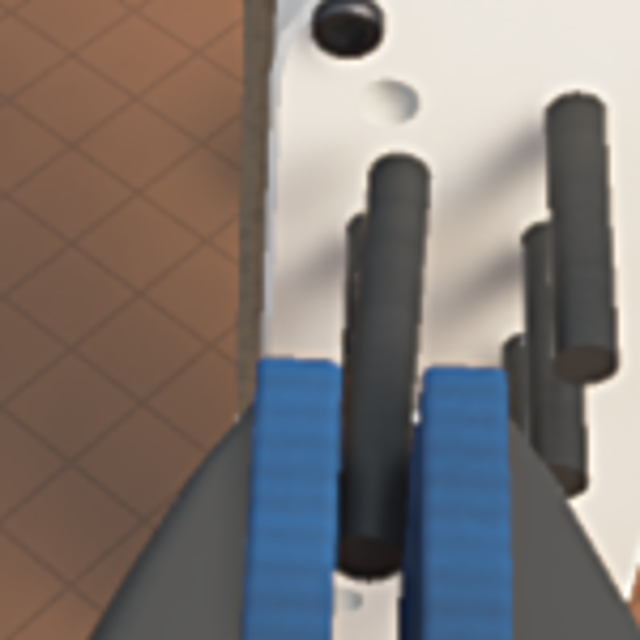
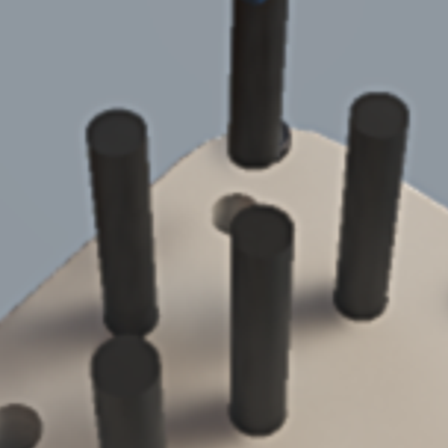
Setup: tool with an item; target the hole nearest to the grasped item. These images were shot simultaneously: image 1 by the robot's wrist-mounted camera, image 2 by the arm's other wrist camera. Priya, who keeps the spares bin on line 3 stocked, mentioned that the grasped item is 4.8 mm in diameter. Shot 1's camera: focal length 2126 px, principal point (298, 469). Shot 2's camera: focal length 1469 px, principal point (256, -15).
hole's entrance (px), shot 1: (388, 103)
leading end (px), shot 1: (399, 176)
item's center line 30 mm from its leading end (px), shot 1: (372, 484)
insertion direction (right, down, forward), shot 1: [0.05, -0.81, 0.58]
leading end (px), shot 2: (253, 152)
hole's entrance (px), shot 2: (236, 214)
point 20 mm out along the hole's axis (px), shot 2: (237, 66)
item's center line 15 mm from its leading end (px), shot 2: (259, 21)
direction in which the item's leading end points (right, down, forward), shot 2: [-0.03, 0.79, 0.61]
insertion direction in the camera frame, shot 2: [-0.01, 0.72, 0.69]
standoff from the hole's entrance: 8.6 mm
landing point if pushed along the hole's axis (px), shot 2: (252, 212)
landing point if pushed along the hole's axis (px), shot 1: (401, 92)

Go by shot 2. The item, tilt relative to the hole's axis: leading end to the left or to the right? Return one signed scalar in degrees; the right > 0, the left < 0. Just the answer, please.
-1.3

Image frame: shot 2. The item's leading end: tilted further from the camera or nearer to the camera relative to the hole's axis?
nearer

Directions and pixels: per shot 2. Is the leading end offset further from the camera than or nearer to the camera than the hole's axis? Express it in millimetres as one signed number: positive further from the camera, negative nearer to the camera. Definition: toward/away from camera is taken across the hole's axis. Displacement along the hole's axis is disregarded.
0.3
